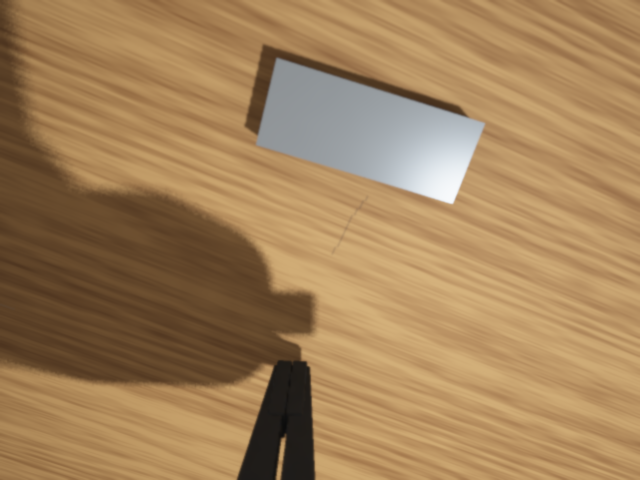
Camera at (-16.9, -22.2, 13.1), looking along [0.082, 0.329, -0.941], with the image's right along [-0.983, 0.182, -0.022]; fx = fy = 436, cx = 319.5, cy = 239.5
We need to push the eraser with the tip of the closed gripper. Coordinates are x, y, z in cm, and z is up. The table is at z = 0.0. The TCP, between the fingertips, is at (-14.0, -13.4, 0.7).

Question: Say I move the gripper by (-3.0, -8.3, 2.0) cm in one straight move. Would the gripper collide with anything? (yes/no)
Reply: no

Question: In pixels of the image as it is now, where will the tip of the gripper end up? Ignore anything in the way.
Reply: (339, 106)
